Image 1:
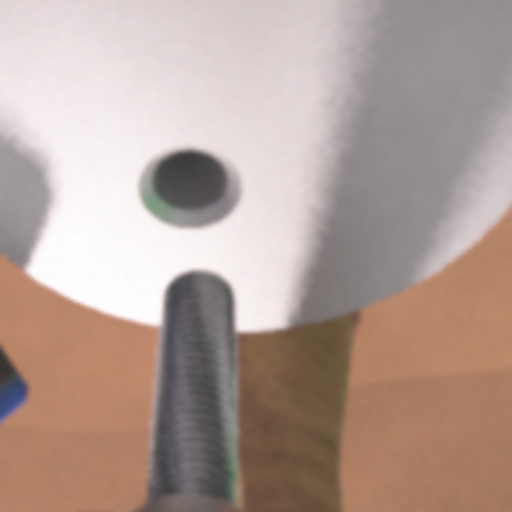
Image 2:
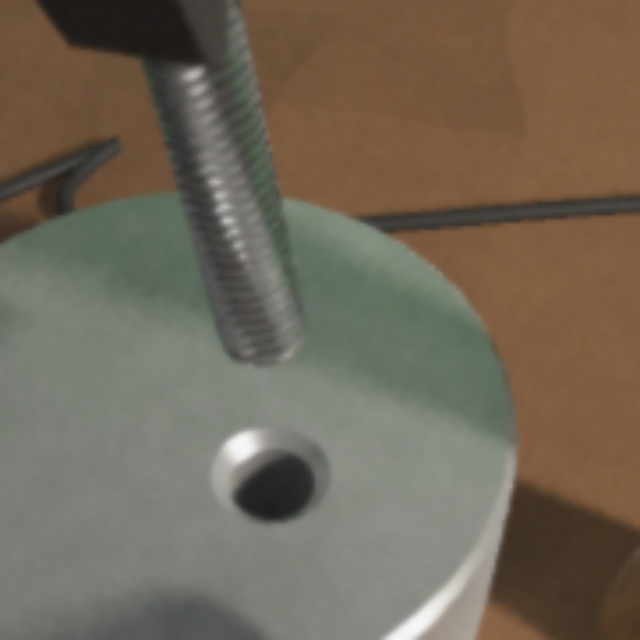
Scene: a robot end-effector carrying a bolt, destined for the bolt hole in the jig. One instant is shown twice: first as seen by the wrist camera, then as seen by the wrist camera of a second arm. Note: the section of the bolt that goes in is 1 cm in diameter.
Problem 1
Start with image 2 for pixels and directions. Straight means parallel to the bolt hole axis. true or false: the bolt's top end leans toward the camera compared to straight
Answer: false

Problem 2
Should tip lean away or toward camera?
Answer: away

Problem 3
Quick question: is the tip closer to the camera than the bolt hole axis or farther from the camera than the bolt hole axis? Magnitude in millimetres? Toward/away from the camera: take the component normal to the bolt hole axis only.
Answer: farther, 1.1 mm

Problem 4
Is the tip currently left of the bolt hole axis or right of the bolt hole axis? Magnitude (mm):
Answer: right, 0.4 mm

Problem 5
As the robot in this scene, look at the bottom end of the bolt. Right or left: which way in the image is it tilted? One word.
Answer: right

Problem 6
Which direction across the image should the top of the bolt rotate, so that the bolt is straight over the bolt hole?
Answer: Right
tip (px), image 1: [199, 298]
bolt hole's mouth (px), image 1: [190, 188]
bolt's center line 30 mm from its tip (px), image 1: [193, 451]
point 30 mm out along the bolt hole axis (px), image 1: [190, 328]
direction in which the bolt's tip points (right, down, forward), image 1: [0.03, -0.49, 0.87]
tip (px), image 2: [265, 337]
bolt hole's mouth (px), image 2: [270, 474]
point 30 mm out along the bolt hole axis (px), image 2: [258, 307]
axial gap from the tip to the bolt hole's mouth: 24.2 mm
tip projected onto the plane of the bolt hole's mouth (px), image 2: [273, 467]
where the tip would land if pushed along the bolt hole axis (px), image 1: [198, 188]
